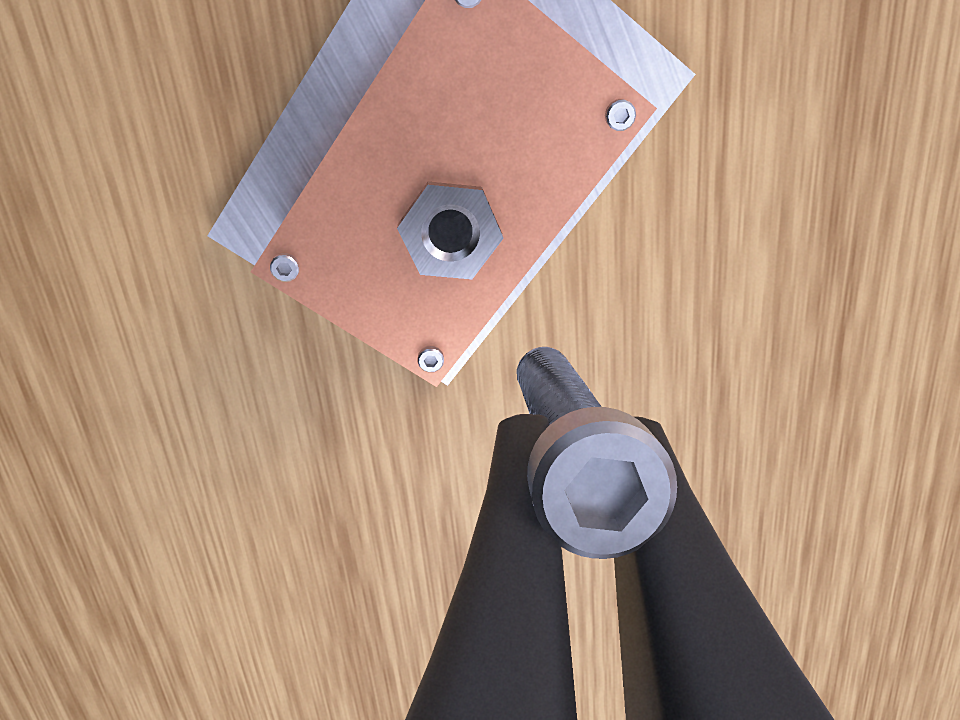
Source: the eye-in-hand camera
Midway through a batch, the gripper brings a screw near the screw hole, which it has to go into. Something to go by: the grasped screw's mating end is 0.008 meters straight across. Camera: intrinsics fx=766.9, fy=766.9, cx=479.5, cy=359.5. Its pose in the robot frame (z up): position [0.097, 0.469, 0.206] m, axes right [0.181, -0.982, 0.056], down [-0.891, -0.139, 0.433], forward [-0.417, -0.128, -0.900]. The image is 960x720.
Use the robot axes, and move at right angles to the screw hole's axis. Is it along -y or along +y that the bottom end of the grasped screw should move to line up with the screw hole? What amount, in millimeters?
+y, 12.5 mm

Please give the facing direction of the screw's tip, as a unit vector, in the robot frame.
[-0.24, -0.07, -0.97]

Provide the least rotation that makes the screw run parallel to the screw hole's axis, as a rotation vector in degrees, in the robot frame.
[4, -14, 0]

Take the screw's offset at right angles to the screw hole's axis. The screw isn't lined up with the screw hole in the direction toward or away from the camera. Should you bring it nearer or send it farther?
Nearer

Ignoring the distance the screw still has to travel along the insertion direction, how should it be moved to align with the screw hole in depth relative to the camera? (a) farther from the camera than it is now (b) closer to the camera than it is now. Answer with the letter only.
b

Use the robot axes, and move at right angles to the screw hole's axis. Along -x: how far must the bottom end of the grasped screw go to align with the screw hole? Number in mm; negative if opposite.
-1.2

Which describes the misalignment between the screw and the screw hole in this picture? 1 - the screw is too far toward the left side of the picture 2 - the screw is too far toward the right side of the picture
2

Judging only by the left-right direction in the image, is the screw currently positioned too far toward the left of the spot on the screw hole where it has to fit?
No

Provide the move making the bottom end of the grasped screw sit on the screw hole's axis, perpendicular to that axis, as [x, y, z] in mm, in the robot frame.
[1.2, 12.5, 0.0]

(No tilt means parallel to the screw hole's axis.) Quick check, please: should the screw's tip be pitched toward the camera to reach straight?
Yes

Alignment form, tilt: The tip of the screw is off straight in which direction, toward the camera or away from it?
The tip is off straight by 14° away from the camera.
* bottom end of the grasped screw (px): [543, 372]
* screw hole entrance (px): [450, 233]
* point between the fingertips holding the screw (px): [577, 426]
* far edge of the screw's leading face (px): [548, 397]
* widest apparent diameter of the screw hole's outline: 45 px
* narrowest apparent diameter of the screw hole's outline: 43 px
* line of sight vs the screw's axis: 14°
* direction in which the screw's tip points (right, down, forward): [-0.03, -0.20, 0.98]
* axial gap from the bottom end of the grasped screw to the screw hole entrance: 59.8 mm
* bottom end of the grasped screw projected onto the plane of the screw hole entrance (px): [507, 248]
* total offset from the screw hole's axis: 12.6 mm
